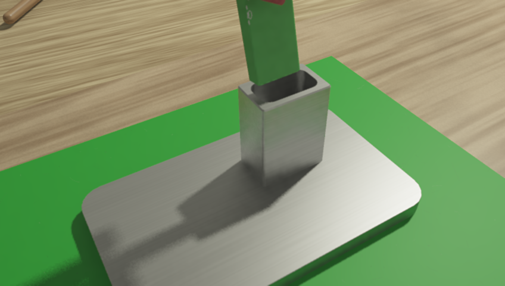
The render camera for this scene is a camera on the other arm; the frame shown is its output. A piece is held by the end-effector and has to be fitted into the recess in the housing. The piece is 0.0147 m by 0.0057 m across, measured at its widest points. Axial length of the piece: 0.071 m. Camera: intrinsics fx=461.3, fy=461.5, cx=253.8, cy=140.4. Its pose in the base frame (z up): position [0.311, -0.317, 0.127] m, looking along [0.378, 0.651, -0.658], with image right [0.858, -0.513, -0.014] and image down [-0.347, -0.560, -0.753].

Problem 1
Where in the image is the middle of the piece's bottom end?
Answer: (275, 76)
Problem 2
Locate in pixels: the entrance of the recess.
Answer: (284, 85)
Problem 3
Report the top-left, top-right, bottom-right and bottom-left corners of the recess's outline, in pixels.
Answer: (246, 86), (300, 67), (322, 84), (265, 105)
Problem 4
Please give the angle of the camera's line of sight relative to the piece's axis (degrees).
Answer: 67
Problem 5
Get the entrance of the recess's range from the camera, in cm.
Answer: 14.1 cm
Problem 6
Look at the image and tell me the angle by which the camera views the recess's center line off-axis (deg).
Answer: 56
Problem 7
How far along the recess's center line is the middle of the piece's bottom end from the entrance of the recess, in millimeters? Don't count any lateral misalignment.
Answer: 5 mm
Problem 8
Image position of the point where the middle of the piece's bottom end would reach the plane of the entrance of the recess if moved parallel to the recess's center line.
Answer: (274, 89)
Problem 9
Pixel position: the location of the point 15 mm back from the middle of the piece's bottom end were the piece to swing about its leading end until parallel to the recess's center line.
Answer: (275, 29)
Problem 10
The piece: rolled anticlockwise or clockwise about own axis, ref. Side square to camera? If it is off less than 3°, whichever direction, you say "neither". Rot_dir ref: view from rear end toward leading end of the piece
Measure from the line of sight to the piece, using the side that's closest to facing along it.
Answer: Anticlockwise
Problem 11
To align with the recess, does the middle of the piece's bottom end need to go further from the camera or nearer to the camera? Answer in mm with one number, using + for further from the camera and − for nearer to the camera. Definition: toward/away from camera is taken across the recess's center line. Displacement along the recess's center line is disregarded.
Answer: 2
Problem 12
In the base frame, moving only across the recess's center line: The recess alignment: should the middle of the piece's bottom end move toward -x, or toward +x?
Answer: +x
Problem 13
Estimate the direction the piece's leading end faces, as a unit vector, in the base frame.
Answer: [0.02, -0.22, -0.97]
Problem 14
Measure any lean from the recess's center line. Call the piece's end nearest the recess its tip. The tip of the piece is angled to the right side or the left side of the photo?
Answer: It is angled to the right side.
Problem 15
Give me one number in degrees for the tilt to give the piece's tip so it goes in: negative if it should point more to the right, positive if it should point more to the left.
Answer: +8°
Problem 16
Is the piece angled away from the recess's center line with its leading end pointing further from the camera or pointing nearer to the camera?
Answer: Nearer
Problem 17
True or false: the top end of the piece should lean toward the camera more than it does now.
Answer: True
